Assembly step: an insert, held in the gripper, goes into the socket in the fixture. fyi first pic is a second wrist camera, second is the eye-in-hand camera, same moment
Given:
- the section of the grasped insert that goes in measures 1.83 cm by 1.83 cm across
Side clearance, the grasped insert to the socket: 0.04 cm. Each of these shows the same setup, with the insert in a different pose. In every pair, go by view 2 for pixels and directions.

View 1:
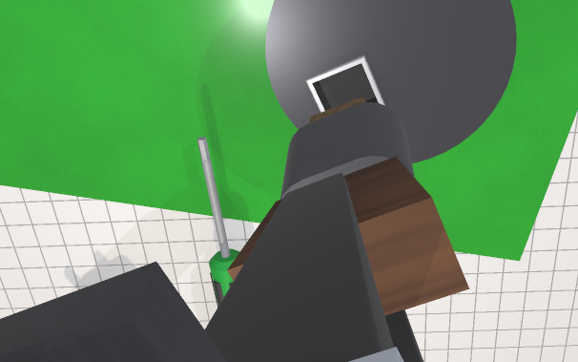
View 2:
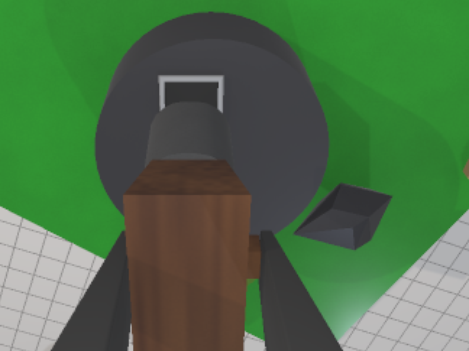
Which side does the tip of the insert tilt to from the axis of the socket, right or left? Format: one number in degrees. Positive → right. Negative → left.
0

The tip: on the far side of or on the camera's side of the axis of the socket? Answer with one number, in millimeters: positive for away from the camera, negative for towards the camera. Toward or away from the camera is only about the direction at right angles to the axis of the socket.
0

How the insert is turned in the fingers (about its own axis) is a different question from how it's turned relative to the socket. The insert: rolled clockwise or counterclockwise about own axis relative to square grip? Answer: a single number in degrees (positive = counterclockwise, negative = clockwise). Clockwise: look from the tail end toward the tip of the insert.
0
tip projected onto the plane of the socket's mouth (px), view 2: x=191, y=107
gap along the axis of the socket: 28 mm

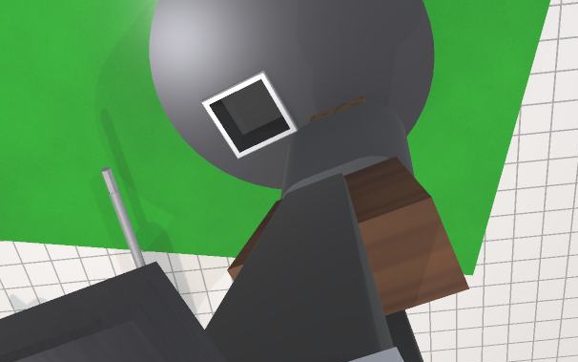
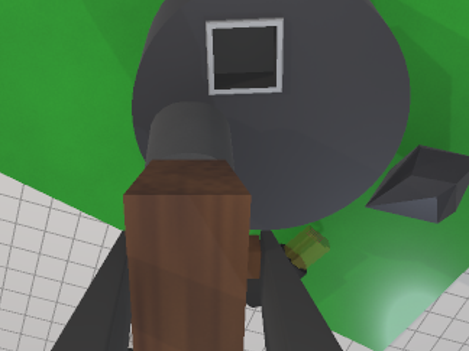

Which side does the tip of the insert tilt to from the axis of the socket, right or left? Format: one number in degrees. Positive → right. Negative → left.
-2

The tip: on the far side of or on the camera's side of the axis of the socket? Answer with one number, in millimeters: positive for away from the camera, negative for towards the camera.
27

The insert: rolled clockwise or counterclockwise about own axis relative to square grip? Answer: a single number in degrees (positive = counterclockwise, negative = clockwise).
0
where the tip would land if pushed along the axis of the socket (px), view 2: x=190, y=138
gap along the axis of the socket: 1 mm

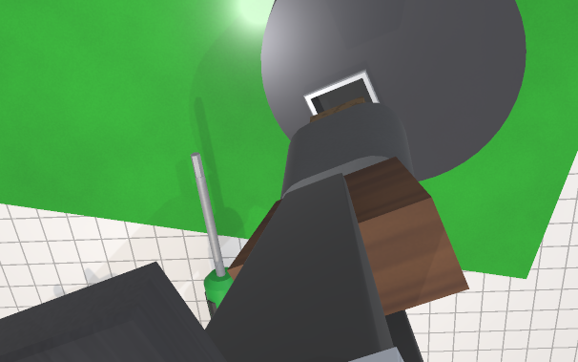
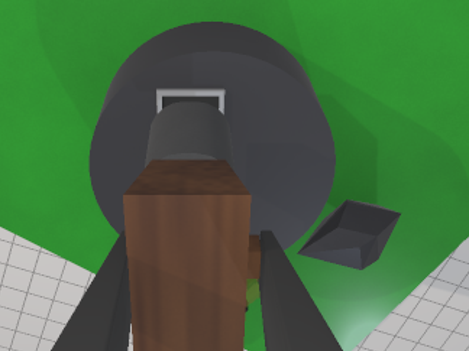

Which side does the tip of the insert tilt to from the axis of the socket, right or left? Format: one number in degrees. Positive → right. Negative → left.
0

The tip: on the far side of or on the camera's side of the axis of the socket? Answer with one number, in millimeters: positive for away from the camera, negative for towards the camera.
0

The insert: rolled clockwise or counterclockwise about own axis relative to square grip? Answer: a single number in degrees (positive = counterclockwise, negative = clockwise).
0
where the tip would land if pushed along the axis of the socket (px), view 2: x=191, y=122
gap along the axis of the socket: 14 mm

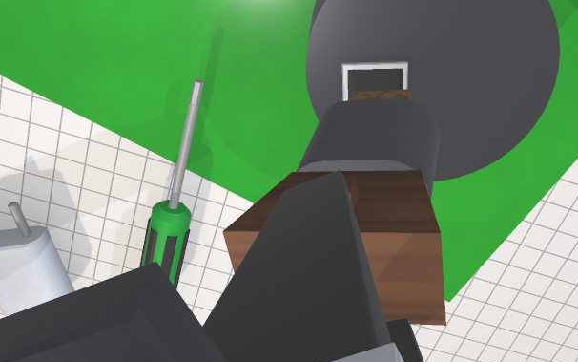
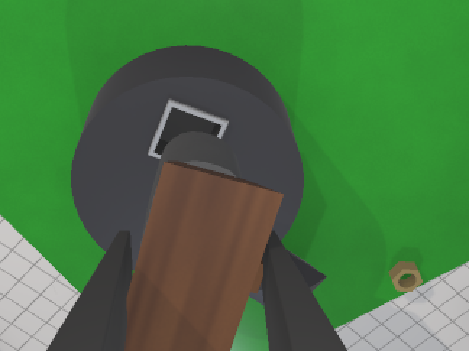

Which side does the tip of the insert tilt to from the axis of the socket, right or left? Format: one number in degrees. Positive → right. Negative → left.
0

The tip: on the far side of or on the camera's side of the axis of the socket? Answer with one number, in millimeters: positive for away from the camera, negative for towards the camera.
3

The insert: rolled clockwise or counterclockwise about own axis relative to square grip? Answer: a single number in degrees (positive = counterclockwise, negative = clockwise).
-16
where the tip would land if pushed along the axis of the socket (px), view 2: x=192, y=146
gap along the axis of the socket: 24 mm
